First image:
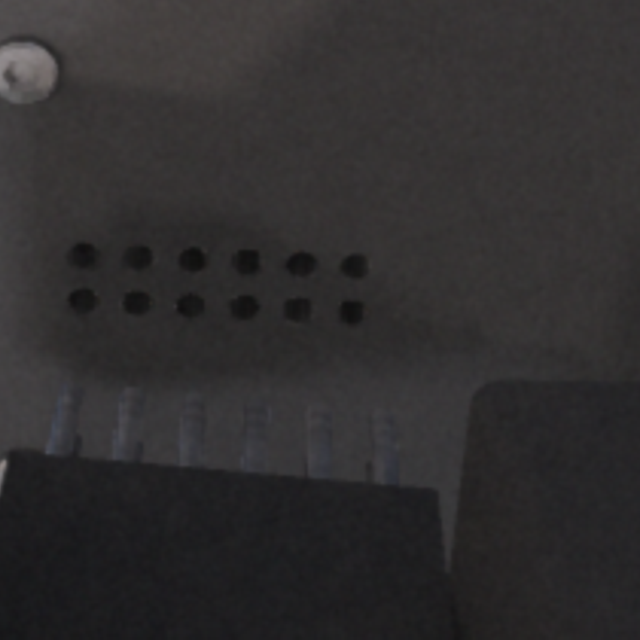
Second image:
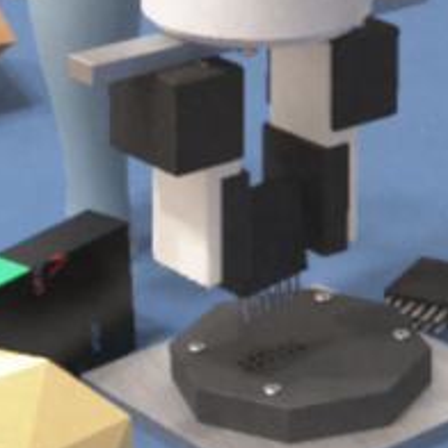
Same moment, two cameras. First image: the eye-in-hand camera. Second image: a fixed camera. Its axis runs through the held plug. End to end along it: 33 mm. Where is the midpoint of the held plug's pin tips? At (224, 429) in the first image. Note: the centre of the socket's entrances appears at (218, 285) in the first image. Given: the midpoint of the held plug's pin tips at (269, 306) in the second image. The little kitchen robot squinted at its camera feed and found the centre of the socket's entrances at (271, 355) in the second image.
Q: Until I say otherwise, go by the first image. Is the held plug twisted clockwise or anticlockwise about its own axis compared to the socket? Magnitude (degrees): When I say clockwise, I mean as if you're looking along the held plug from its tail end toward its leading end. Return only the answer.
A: 0 degrees

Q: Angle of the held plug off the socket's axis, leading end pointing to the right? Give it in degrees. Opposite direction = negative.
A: +4
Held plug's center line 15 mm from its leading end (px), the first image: (210, 633)
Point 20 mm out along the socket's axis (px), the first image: (225, 503)
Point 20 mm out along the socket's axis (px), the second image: (268, 286)
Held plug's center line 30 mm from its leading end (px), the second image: (258, 203)
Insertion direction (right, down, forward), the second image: [0.06, 0.94, 0.33]
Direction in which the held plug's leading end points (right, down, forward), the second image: [0.12, 0.92, 0.36]
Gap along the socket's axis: 14.2 mm
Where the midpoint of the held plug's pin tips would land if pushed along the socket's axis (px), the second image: (271, 355)
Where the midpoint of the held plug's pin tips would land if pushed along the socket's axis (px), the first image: (219, 284)

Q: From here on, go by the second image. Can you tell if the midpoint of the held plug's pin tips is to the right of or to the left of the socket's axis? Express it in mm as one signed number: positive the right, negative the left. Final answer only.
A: 0.0
